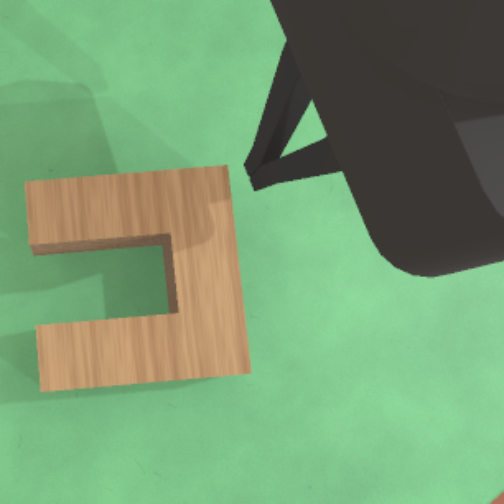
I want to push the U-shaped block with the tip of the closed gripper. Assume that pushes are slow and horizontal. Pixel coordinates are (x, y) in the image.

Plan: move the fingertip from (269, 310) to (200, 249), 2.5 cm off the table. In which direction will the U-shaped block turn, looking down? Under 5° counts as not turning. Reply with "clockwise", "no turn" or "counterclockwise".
counterclockwise
